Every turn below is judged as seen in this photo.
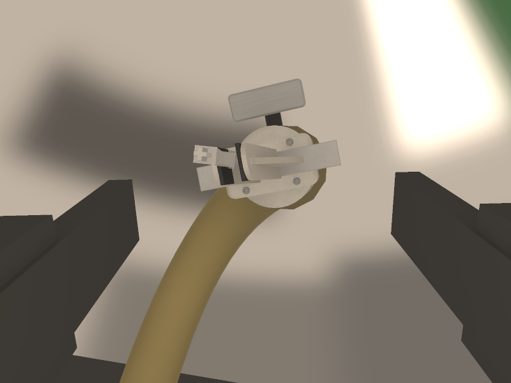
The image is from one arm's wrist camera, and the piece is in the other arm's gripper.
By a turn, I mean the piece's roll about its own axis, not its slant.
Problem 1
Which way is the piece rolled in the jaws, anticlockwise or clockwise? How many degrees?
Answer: Clockwise, 17°
